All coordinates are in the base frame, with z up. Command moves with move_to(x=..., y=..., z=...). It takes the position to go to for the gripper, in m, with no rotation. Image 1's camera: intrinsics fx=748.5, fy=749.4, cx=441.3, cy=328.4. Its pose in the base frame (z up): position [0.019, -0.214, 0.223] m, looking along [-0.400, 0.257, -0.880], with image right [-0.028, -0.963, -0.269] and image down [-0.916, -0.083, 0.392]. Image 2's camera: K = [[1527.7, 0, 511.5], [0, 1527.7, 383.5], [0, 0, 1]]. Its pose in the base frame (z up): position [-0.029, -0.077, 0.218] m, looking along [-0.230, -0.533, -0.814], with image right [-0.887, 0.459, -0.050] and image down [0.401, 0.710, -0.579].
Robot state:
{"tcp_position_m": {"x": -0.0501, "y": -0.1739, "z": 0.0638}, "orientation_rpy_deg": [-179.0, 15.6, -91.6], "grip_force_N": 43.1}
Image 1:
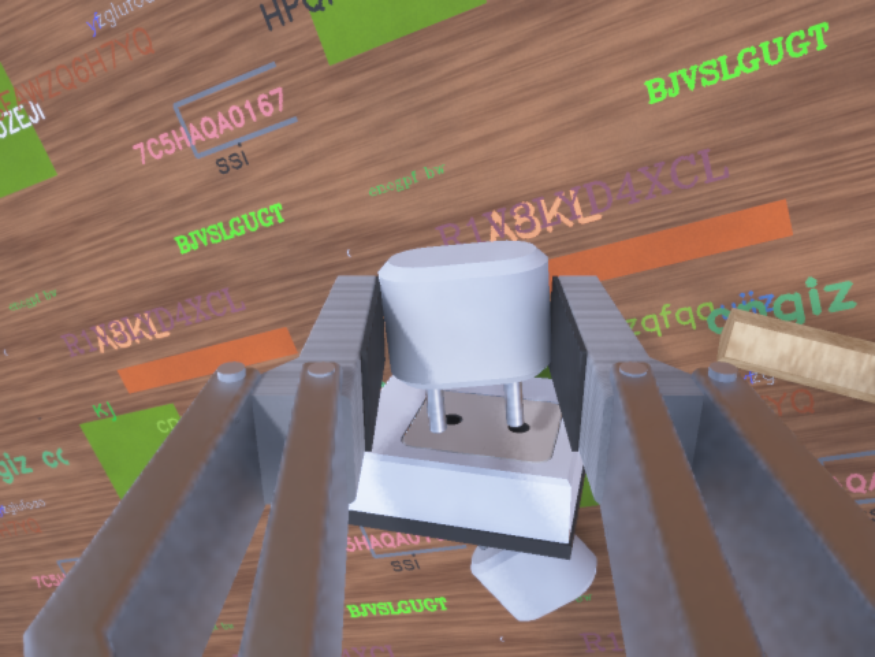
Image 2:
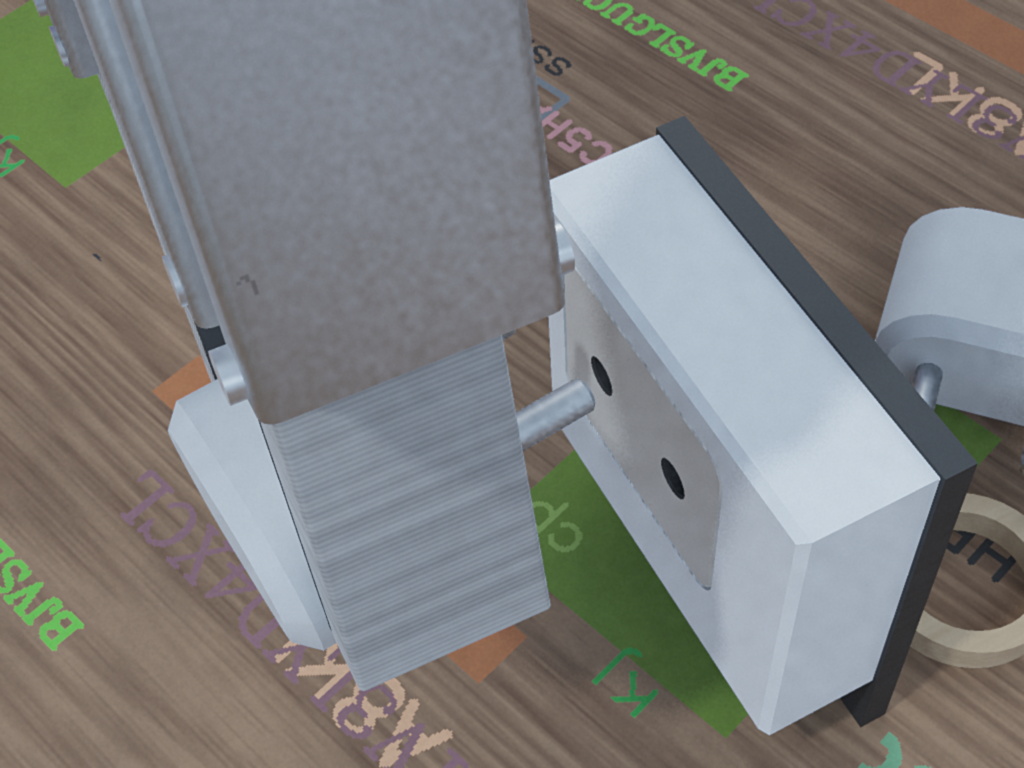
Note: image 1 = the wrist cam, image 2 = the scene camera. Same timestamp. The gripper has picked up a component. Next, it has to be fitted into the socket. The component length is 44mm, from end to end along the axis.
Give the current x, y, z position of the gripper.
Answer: {"x": -0.0501, "y": -0.1739, "z": 0.0638}

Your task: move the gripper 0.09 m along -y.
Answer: move_to(x=-0.0501, y=-0.2639, z=0.0638)
